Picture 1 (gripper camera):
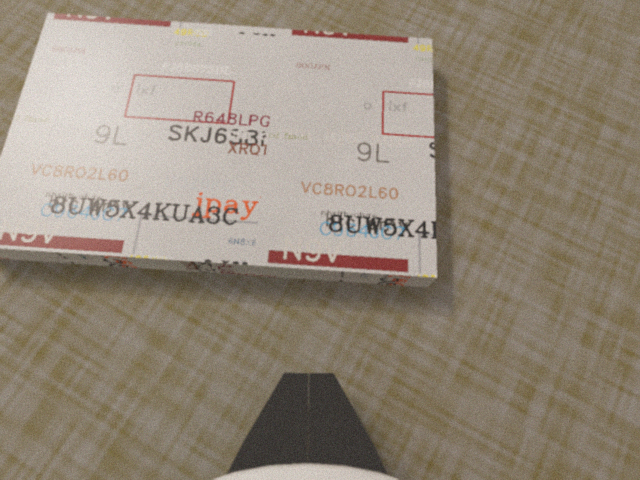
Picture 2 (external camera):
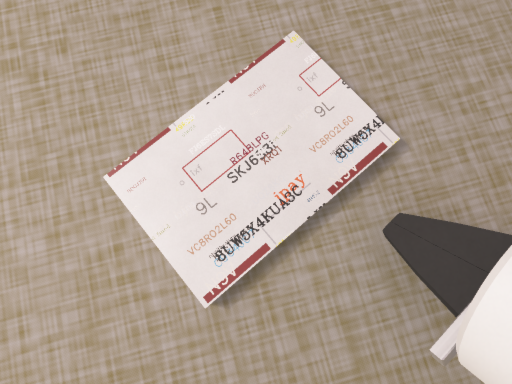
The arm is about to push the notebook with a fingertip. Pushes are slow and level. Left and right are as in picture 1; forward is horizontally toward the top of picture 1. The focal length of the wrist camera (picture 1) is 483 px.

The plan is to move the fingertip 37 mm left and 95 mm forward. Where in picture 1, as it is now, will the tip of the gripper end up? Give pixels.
(210, 113)

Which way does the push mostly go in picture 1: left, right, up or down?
up

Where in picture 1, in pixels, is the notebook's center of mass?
(226, 142)

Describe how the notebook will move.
It slides along with almost no turn.

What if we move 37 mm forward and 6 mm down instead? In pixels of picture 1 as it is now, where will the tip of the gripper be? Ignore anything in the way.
(309, 267)

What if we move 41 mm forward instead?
(309, 251)
